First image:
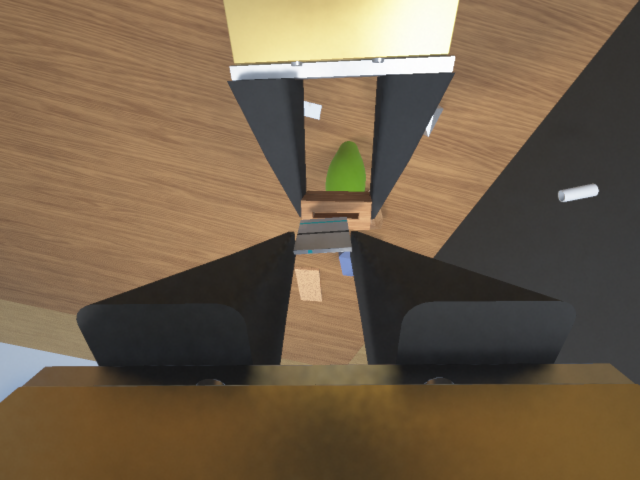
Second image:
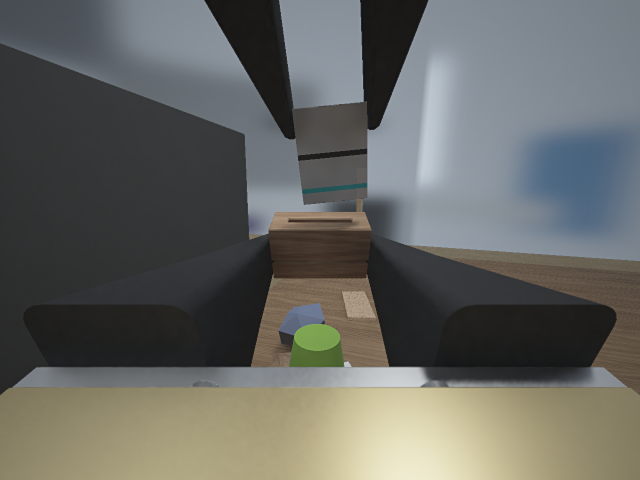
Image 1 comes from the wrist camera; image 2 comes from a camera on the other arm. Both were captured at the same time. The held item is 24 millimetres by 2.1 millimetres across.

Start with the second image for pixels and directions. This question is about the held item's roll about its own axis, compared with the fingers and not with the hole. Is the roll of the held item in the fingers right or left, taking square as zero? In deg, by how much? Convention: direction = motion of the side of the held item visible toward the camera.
Right, 4°
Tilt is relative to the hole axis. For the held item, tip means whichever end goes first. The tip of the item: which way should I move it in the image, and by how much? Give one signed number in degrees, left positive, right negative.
5°
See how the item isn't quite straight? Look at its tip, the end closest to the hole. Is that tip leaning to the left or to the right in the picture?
Right
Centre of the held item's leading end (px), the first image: (323, 220)
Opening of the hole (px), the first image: (335, 215)
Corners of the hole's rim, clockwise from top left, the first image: (312, 212), (358, 213), (358, 219), (313, 218)
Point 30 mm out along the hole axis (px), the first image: (331, 238)
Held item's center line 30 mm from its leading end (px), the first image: (322, 248)
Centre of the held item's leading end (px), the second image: (335, 200)
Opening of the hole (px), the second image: (320, 220)
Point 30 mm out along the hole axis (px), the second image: (320, 139)
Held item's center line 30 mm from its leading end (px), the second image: (329, 112)
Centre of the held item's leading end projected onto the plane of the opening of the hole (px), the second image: (334, 220)
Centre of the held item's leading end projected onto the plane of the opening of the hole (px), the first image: (325, 214)
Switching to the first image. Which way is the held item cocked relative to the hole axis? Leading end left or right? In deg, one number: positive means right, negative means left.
-5
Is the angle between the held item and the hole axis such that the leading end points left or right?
Left
